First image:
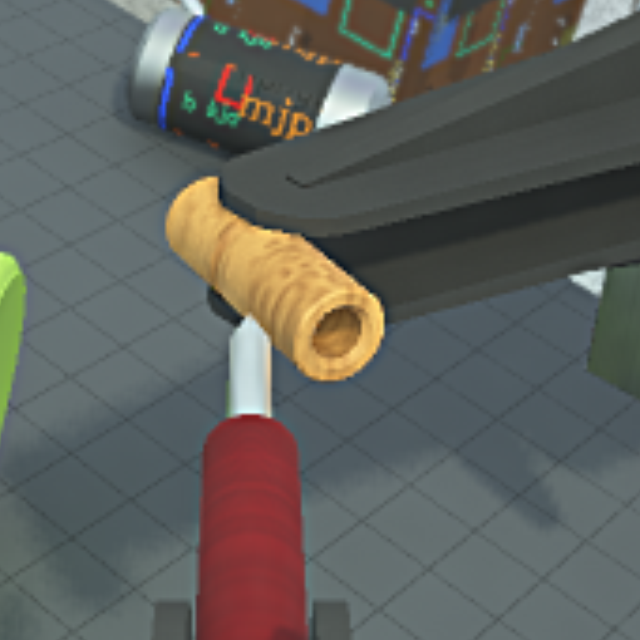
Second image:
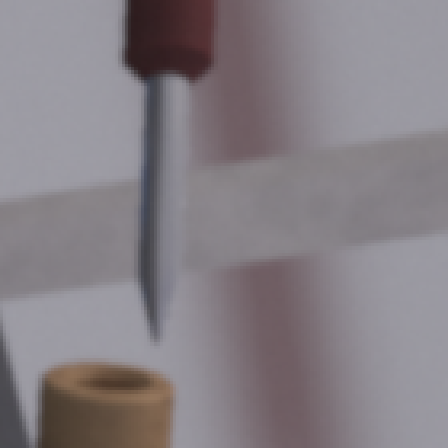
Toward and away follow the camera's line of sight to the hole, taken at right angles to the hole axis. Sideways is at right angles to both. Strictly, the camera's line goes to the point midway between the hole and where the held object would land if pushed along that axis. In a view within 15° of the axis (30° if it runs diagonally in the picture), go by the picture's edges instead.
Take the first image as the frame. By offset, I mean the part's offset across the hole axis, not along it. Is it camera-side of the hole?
Yes.
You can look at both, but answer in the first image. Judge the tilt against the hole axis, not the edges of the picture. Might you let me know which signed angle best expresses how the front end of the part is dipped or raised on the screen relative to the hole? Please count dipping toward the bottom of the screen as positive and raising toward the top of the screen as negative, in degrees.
-19°
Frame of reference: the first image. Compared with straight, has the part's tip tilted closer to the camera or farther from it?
Farther from the camera.
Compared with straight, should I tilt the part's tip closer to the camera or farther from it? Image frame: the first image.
Closer to the camera.
